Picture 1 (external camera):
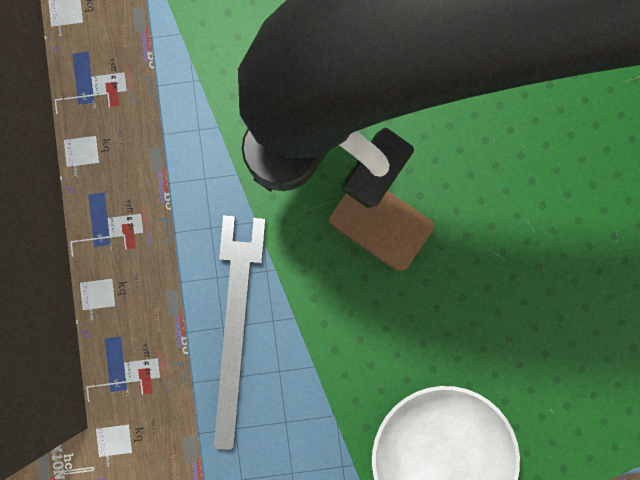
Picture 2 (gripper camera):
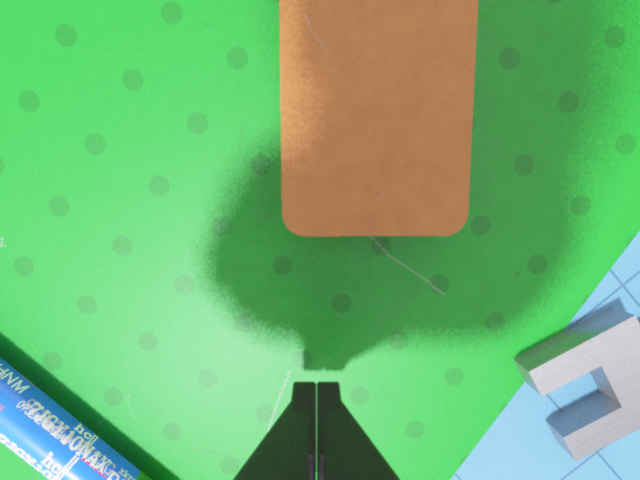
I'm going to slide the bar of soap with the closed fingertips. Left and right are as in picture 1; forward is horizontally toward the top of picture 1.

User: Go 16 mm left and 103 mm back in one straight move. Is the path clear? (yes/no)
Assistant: yes
